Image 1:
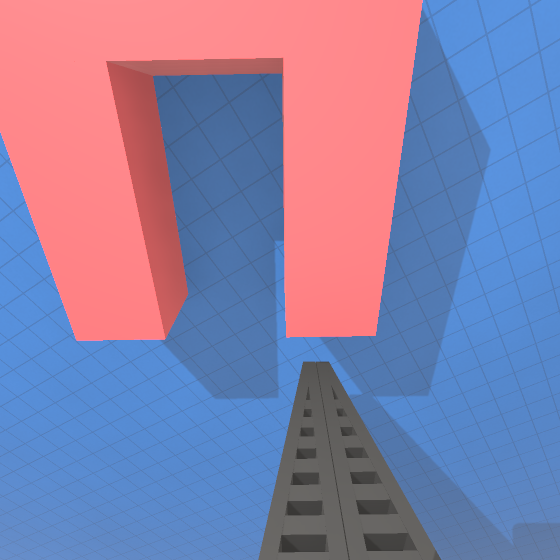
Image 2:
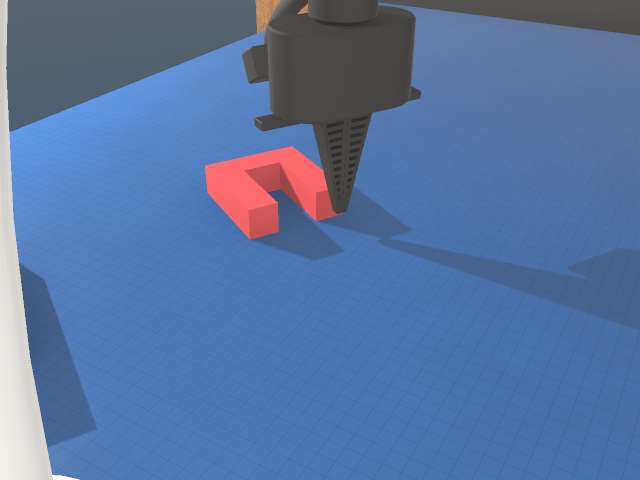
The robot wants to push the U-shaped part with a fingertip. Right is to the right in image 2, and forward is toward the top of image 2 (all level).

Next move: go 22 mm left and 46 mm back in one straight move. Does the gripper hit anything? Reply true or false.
false
